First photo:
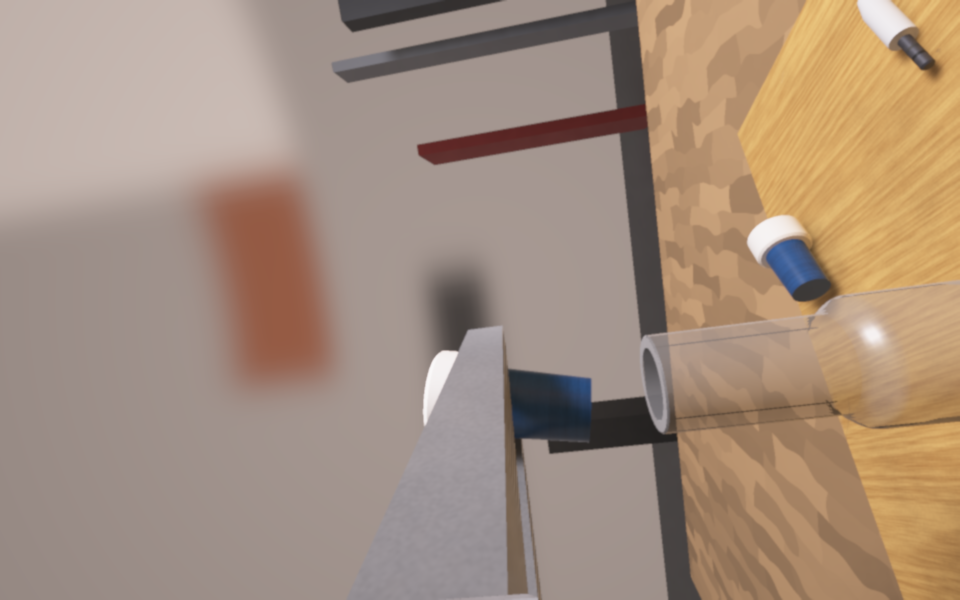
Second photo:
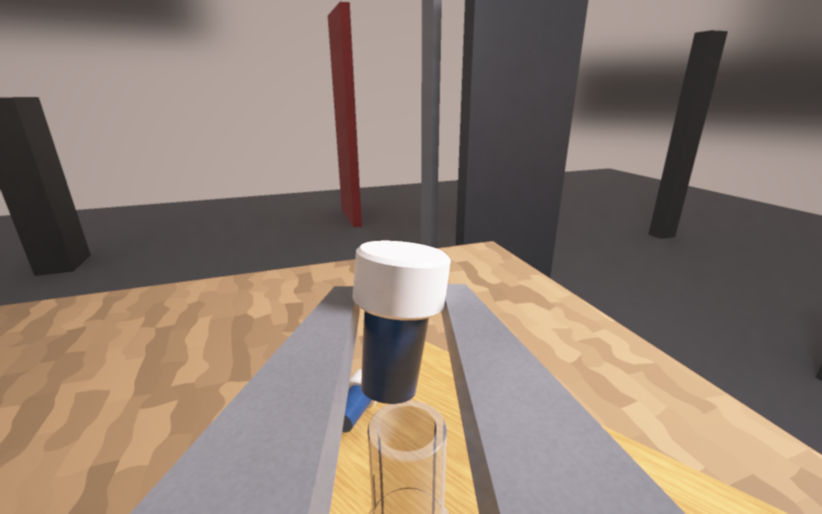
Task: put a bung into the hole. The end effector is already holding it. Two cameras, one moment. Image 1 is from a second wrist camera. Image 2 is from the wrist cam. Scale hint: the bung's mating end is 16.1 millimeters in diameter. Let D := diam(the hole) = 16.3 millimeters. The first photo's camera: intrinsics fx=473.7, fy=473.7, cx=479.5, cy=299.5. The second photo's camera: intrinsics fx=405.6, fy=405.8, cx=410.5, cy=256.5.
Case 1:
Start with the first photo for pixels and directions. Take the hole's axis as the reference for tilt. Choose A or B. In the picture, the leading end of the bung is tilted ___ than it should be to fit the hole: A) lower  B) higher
A
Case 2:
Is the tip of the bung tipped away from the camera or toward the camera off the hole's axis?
toward
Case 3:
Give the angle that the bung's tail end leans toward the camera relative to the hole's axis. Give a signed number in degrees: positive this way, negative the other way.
-2
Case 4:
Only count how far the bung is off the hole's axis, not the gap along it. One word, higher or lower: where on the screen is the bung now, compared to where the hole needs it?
lower
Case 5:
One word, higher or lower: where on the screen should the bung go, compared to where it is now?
higher
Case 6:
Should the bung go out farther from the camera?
No
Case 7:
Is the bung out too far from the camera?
Yes
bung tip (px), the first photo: [589, 409]
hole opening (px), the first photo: [652, 383]
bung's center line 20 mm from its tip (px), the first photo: [503, 402]
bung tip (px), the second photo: [388, 387]
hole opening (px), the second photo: [407, 427]
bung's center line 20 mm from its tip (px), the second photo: [396, 315]
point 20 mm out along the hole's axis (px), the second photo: [406, 367]
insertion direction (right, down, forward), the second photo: [0.01, 0.92, 0.38]
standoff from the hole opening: 14.3 mm
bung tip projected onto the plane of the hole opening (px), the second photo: [390, 429]
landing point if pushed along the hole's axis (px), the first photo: [653, 402]
